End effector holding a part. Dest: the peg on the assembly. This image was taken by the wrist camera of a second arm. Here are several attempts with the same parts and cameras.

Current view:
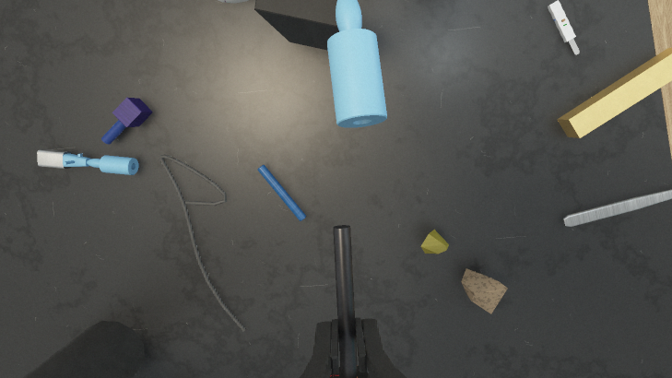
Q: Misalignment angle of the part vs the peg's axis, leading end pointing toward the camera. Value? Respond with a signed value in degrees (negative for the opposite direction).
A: 7
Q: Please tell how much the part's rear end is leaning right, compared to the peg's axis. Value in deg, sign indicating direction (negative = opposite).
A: -4
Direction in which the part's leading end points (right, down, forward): [0.12, 0.99, -0.08]

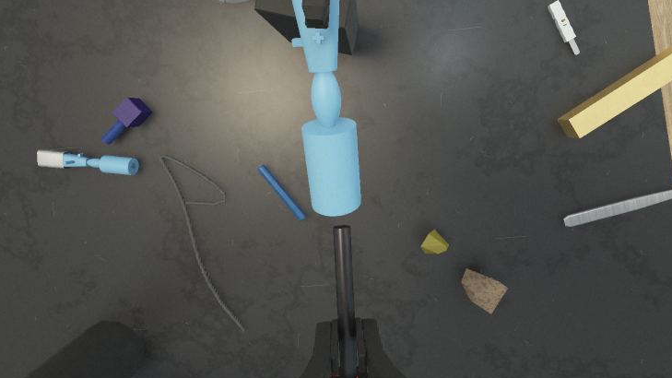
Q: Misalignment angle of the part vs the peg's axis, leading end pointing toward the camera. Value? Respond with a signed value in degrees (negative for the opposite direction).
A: -24
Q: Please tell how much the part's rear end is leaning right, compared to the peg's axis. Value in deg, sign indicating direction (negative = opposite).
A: -2
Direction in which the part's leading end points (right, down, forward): [0.07, 0.89, 0.45]
